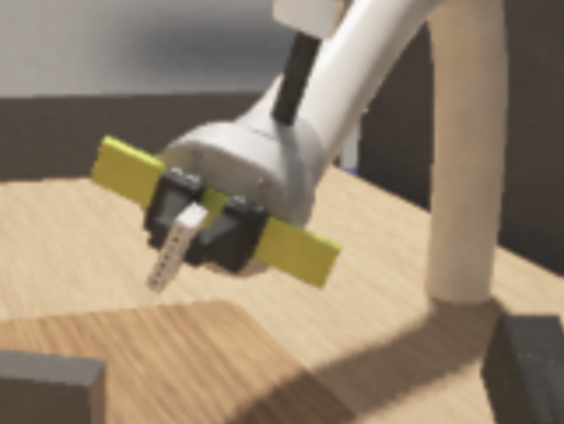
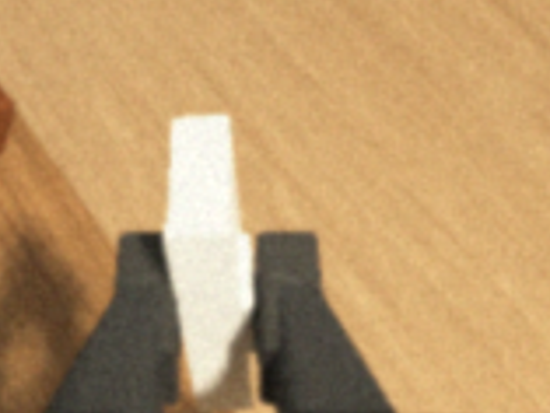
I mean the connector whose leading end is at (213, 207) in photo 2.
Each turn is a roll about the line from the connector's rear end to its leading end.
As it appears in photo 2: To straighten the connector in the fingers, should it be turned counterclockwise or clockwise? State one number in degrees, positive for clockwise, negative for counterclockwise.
5
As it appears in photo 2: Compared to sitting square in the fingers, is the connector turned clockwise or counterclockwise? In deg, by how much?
5° counterclockwise
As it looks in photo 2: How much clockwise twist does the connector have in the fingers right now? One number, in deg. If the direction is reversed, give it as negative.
-5
